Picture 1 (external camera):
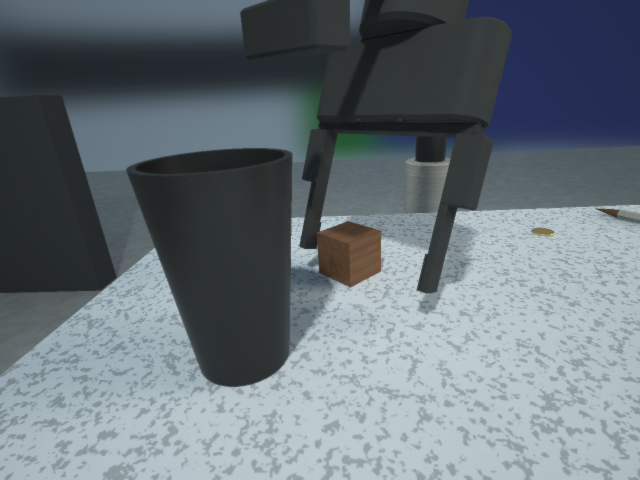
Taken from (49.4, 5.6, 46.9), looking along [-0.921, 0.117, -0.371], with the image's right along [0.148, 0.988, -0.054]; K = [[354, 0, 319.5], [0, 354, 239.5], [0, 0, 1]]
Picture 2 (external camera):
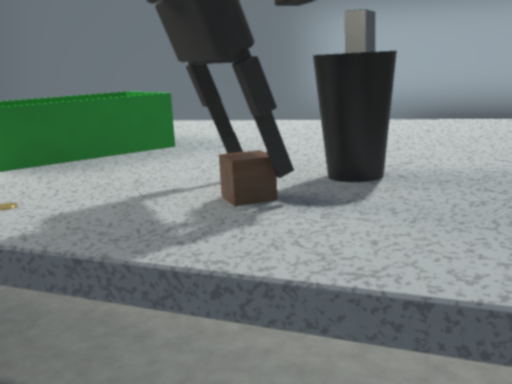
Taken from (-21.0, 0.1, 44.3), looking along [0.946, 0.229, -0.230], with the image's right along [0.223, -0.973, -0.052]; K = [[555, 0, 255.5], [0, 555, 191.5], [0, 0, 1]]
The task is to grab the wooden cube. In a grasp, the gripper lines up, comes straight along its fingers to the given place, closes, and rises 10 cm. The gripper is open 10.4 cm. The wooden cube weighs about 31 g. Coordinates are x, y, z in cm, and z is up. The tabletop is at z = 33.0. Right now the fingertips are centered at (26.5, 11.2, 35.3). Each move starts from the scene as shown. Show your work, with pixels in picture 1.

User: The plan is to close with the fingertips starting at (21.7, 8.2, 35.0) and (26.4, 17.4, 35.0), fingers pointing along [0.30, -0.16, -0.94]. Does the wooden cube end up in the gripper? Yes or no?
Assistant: Open fingertips: (309, 249) and (437, 260)
Their height above the table: 2.0 cm
Way in: clear.
The fingers overlap it by 2.1 cm from their tips.
Width at the pads: 4.5 cm
Once gripped, the pads press on it head-on.
Weight: about 31 g
Center of mass: (349, 252)
The pads can hold that.
Answer: Yes

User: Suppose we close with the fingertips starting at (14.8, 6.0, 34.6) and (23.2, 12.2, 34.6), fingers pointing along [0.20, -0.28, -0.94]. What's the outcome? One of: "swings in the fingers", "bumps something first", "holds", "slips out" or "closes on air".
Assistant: Open fingertips: (281, 229) and (360, 255)
Their height above the table: 1.6 cm
Way in: a finger hits the wooden cube at (370, 227).
Answer: bumps something first
